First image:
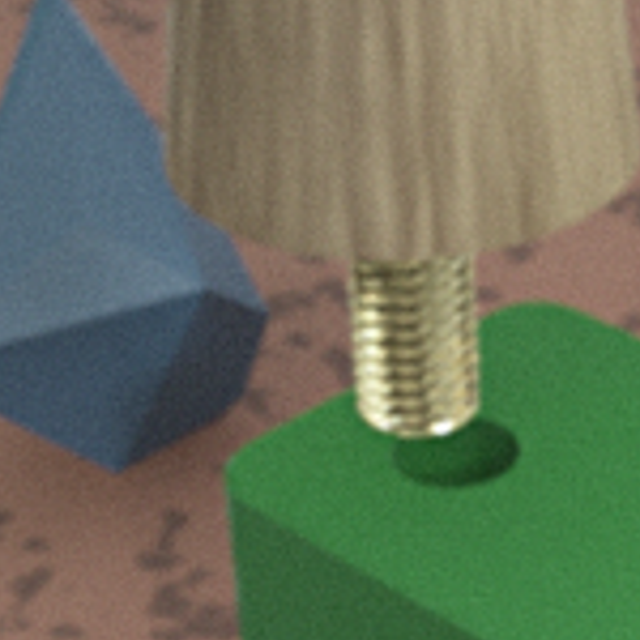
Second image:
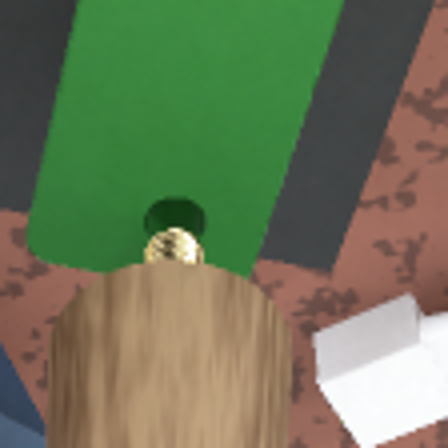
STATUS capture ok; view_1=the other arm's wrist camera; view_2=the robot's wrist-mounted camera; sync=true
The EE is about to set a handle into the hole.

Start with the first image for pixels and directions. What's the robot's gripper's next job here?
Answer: Move the handle 2 mm to the right and 1 mm toward the viewer. Then guide it straight in.
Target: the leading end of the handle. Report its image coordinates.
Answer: (419, 406)
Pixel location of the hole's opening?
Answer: (455, 451)
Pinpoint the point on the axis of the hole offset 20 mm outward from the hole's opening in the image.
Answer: (443, 182)
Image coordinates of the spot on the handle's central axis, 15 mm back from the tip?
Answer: (408, 206)
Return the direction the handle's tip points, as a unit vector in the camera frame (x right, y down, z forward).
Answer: [-0.01, 0.84, 0.53]
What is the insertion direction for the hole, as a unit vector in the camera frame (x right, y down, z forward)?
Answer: [-0.01, 0.85, 0.53]
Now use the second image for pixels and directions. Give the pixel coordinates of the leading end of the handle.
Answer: (174, 250)
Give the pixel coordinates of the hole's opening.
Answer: (175, 222)
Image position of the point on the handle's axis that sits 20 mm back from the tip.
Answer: (170, 361)
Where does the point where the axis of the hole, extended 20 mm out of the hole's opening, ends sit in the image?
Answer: (171, 327)
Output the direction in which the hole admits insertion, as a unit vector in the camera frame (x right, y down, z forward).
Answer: [-0.04, -0.42, 0.90]
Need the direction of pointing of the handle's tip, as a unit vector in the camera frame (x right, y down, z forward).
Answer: [-0.04, -0.42, 0.90]
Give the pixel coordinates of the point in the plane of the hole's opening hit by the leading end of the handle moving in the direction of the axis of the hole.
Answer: (175, 238)
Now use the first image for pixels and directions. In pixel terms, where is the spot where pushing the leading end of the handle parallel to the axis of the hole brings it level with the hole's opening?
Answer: (421, 440)
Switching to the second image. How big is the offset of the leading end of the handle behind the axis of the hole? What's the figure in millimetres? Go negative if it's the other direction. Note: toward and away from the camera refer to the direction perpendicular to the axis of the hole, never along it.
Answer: 3
